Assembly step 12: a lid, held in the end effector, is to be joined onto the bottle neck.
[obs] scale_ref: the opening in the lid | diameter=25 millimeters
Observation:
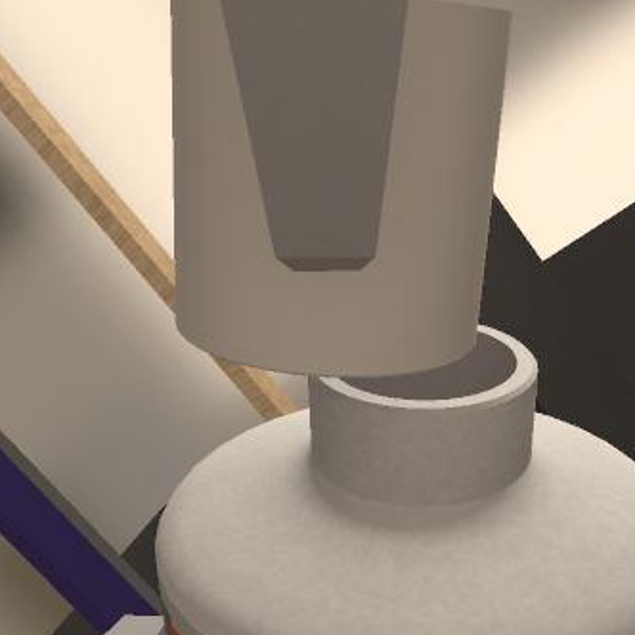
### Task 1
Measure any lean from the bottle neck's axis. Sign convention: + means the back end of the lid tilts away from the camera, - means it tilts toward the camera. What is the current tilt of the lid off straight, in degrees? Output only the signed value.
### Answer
+6

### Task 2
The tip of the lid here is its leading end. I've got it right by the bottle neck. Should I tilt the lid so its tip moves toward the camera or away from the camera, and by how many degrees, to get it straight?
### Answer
Tip away from the camera, 6°

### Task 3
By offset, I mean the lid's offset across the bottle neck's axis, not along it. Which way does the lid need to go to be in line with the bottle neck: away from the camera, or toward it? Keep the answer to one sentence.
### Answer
It needs to go away from the camera.

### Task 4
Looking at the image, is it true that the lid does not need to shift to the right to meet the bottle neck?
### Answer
No

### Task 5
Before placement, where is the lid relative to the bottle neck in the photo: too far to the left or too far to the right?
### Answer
It's too far to the left.

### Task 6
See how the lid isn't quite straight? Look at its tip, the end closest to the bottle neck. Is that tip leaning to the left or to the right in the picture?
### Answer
Left

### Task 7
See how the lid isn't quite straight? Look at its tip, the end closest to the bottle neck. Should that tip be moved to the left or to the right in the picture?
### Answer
Right
